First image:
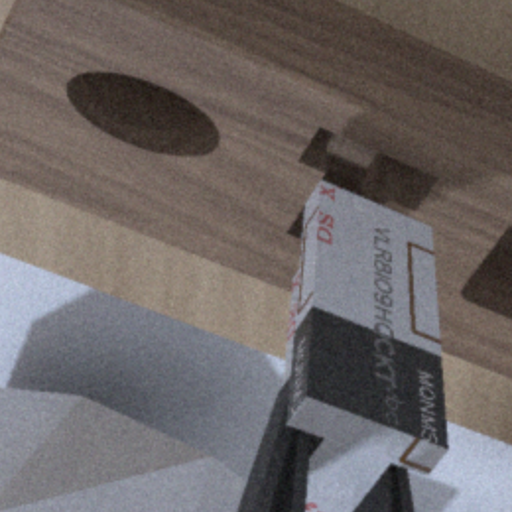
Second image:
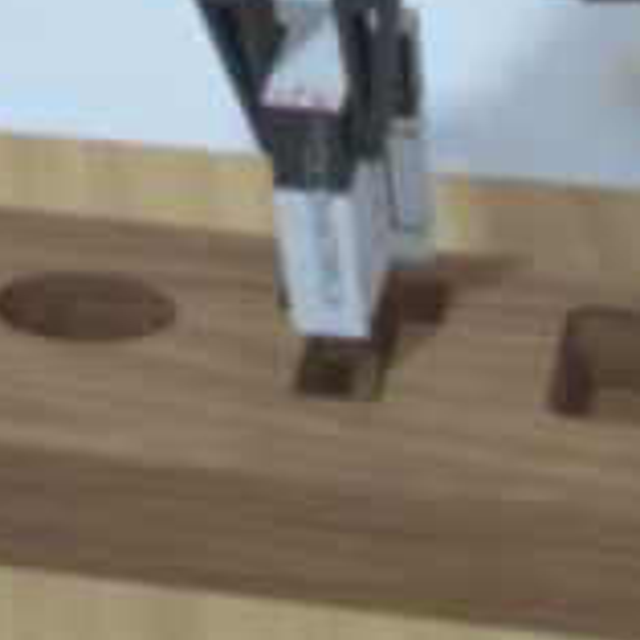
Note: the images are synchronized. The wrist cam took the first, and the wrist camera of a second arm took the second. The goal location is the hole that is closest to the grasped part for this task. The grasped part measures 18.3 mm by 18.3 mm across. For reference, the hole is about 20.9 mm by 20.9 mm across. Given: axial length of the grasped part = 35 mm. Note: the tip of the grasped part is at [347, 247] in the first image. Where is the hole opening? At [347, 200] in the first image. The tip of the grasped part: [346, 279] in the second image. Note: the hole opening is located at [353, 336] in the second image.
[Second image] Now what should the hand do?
It's lined up and straight, so push it straight in.
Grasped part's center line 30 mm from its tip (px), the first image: [341, 434]
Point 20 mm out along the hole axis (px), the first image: [345, 303]
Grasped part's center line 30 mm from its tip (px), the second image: [323, 86]
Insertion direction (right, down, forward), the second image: [0.05, 0.70, 0.72]
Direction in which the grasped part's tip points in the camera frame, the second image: [0.05, 0.70, 0.71]
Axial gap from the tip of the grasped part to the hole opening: 10 mm
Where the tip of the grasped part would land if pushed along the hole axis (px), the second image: [353, 335]
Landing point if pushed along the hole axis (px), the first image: [348, 200]
